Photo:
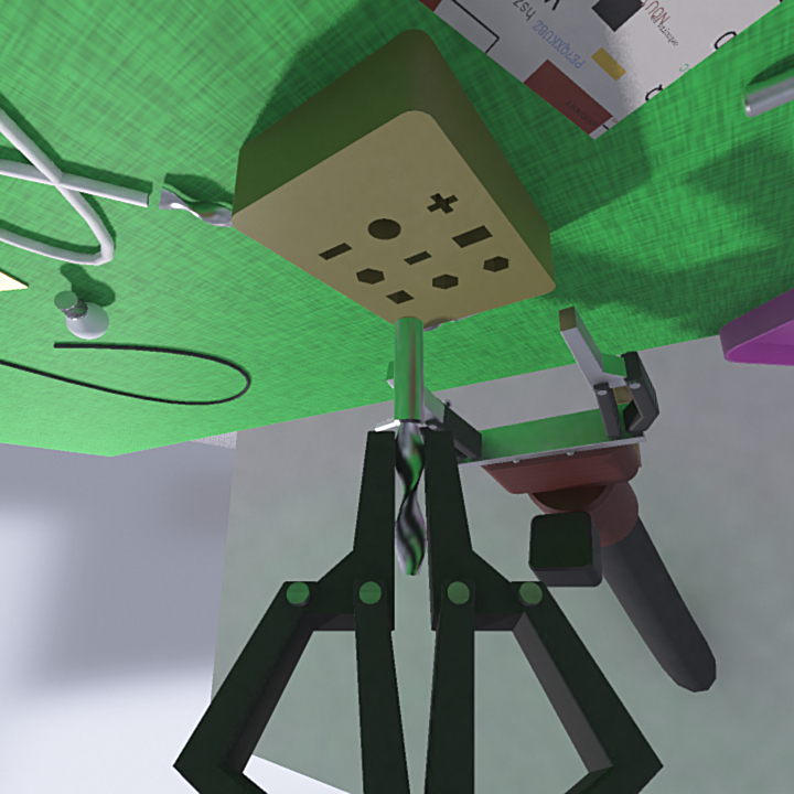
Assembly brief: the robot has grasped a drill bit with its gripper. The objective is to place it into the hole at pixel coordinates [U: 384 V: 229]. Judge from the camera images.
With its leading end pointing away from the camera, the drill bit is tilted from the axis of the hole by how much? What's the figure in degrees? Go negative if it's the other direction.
0

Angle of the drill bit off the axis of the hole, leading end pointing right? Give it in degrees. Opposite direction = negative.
0

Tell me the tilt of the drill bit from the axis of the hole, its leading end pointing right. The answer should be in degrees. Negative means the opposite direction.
0

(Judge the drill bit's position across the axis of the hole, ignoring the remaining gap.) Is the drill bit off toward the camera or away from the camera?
toward the camera

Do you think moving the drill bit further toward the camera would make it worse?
Yes

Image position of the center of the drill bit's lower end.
(408, 321)

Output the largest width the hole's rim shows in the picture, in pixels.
34 px

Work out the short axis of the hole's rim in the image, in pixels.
21 px

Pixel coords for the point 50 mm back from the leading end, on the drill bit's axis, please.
(409, 486)

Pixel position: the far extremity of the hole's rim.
(384, 239)

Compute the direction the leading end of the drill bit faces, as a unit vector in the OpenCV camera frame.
[0.00, -0.96, 0.29]

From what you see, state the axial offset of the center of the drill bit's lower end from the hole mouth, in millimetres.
40.6 mm

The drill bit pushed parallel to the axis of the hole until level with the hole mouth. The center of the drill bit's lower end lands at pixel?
(407, 210)

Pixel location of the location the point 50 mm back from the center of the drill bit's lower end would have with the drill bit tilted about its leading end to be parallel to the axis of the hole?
(409, 486)

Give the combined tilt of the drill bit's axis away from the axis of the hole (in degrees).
0°
